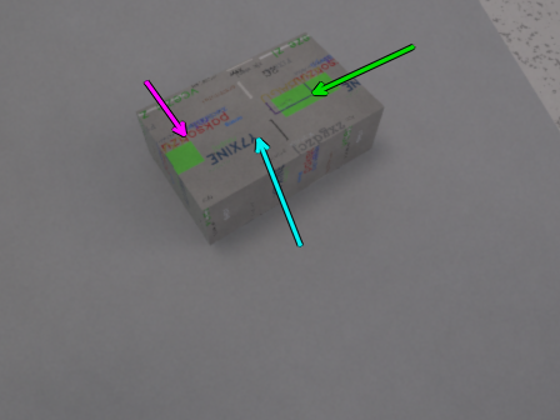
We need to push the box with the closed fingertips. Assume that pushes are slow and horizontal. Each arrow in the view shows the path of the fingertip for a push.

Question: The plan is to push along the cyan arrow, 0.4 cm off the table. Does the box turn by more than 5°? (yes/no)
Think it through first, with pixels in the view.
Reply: The push goes from [300, 244] to [258, 140].
In the view, it goes mostly up.
The center of mass is at [261, 131]. Projected to the push's height, it's at [261, 146].
The push's line passes through the center of mass.
Pushing up, through the center of mass, slides it with almost no turn.
Answer: no
